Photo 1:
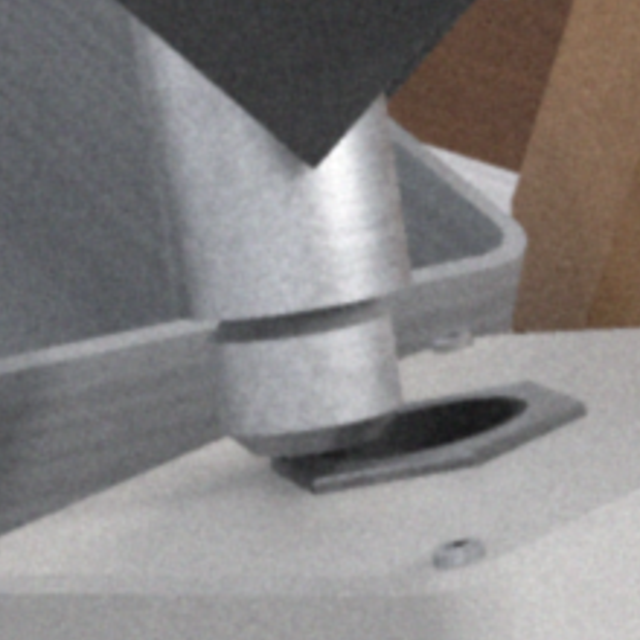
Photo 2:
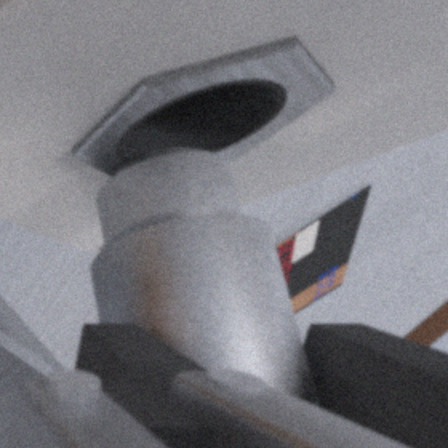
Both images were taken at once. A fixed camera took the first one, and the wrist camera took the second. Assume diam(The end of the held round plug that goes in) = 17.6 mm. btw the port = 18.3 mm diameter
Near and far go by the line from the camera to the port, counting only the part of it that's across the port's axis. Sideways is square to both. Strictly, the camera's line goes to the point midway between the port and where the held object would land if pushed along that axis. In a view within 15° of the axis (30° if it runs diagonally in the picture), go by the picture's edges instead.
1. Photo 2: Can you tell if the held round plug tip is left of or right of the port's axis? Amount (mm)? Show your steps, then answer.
Tip at [157, 172], port at [197, 127]
Gap along the axis ≈ 0.8 mm
Pushed straight in, it lands at [156, 167]
Its miss has a component of 49.7 px left
Scale that way ≈ 8.34 px/mm
Offset = 49.7 / 8.34 = 6.0 mm
=> 6.0 mm left

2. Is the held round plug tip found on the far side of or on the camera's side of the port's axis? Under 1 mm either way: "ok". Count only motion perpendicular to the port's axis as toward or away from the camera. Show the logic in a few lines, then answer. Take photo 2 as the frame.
Photo 2: tip at [157, 172], port at [197, 127]
Photo 1: tip at [316, 443], port at [424, 428]
Let g be the gap along the axis, d the offset away from photo 2's camera, and s the offset to the right in photo 2
s ≈ -6.0 mm
In photo 2 it looks 4.4 mm out along the axis: 0.9 g + 0.44 d + 0.01 s = 4.4
In photo 1 it looks -10.3 mm across the axis (right is positive): -0.88 d + 0.47 s = -10.3
Solving: g = 0.8 mm, d = 8.5 mm
=> far side

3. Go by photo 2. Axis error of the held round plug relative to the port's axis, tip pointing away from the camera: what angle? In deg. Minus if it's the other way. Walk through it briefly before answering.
Tip at [157, 172]
20 mm back along its center line: [183, 292]
If it were straight, that would be at [187, 296]
The difference has a component of 3.8 px towards the camera
At about 1.87 px/mm, that's 3.8 / 1.87 = 2.0 mm
Its tail end leans asin(2.0 / 20) = 6° that way, so its tip points away from the camera
=> 6
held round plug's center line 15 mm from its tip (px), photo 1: [292, 288]
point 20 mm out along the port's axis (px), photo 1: [376, 225]
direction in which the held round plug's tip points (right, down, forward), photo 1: [0.15, 0.99, 0.08]
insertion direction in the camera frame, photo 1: [0.23, 0.96, 0.14]
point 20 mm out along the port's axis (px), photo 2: [233, 262]
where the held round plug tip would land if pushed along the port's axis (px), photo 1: [318, 451]

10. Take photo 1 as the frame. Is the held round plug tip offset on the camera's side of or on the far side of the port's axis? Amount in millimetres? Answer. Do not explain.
1.4 mm to the far side

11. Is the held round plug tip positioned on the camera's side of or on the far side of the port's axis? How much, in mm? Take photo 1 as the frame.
1.4 mm to the far side

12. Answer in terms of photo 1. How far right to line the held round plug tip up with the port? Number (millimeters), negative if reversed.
10.3
